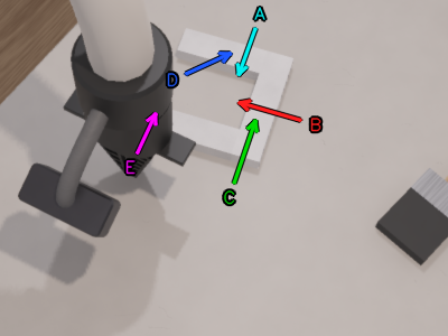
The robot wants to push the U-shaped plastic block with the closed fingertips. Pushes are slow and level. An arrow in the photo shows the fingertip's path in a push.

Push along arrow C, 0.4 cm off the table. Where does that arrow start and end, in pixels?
From (234, 182) to (255, 121)

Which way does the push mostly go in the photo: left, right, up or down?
up

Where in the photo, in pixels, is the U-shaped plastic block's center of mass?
(230, 99)

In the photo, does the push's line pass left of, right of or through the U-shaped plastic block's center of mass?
Right of it

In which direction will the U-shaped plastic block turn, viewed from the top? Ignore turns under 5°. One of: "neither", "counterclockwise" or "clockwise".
counterclockwise
